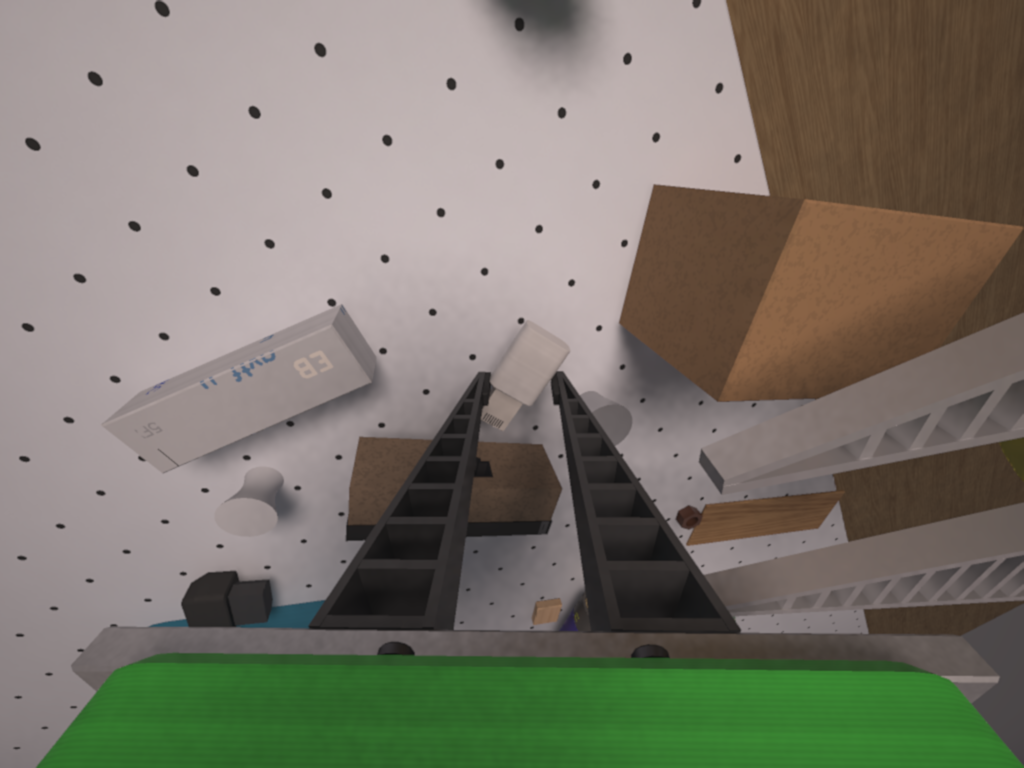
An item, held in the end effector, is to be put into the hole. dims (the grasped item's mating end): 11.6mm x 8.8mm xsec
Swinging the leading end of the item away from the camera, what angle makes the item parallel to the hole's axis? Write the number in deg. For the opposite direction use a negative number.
4
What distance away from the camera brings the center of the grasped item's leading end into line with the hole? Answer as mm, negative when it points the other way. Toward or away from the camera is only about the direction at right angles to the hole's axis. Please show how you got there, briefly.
Leading end at [490, 420], hole at [473, 468]
Gap along the axis ≈ 14.0 mm
Pushed straight in, it lands at [483, 448]
Its miss has a component of 21.7 px farther from the camera
Scale that way ≈ 1.63 px/mm
Offset = 21.7 / 1.63 = 13.3 mm
Answer: -13.3
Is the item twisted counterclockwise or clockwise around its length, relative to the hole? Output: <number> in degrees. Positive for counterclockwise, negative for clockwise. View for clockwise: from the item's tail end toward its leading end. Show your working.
Across its leading end, its midline runs from [477, 413] to [503, 427]
Matched to the hole, that would run from [477, 415] to [502, 425]
So it's rolled about 14° clockwise
Answer: -14
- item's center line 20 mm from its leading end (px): [517, 380]
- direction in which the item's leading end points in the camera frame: [-0.53, 0.78, 0.35]
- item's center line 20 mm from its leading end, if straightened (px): [500, 375]
